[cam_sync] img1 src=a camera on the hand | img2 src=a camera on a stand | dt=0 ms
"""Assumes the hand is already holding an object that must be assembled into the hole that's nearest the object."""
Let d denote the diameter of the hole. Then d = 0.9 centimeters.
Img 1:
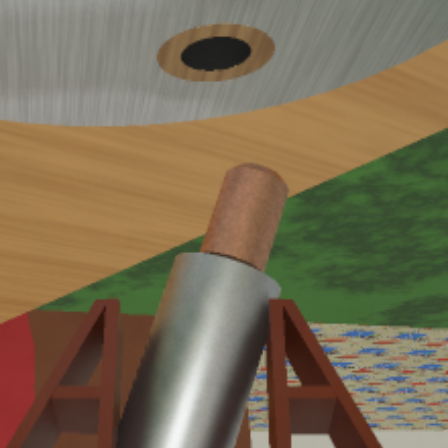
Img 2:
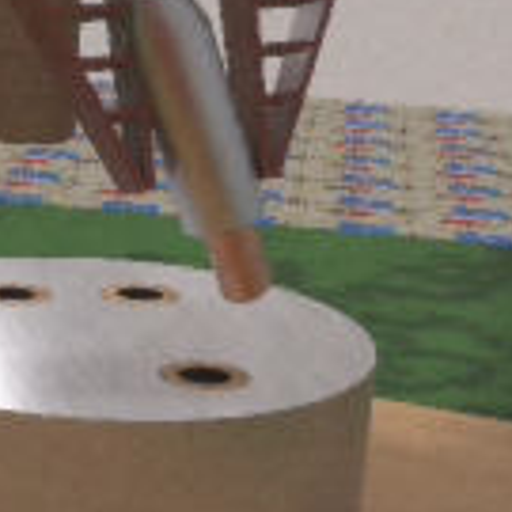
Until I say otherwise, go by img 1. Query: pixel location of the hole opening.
[215, 54]
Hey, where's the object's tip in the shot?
[259, 173]
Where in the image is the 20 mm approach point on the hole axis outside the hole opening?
[230, 200]
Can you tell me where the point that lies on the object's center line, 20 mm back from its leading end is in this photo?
[213, 320]
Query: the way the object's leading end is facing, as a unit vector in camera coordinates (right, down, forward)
[0.30, -0.90, 0.32]
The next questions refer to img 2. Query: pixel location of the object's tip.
[249, 295]
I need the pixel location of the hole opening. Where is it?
[204, 375]
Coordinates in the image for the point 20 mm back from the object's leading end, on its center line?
[213, 181]
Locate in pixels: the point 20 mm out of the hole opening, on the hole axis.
[213, 255]
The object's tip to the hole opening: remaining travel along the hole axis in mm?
15 mm
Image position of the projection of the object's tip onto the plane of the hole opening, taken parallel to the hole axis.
[242, 384]
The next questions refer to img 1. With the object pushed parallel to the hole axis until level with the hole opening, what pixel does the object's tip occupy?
[248, 70]
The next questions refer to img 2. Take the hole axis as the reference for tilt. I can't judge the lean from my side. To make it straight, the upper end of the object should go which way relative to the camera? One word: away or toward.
away
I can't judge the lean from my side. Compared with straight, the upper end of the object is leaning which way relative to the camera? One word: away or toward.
toward
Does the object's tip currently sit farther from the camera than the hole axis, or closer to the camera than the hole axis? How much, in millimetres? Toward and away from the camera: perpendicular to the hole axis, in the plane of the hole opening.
3 mm closer
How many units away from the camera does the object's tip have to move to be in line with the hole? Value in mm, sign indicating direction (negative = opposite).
3
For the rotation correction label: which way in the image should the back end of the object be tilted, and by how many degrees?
Right, 20.1°
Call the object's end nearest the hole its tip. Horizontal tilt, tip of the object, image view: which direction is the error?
Right
